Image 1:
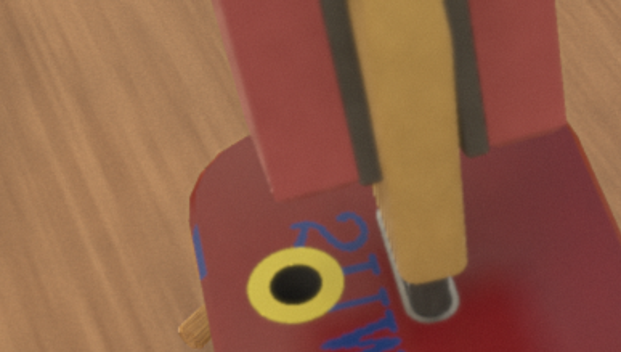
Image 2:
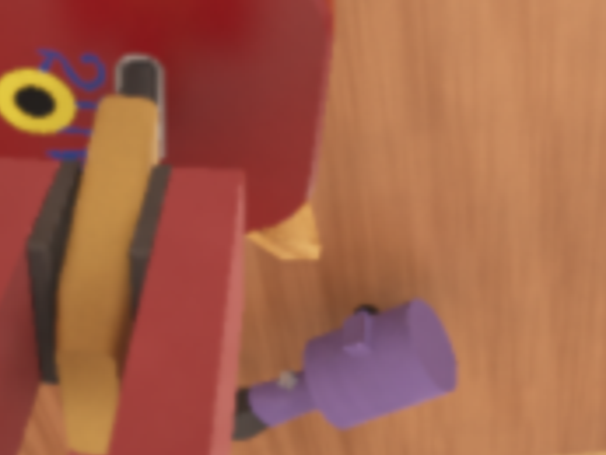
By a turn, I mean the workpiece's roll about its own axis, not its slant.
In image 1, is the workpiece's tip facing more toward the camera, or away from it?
away

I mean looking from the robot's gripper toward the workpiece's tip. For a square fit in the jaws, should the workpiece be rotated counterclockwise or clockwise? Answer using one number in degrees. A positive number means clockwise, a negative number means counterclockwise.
-3.5
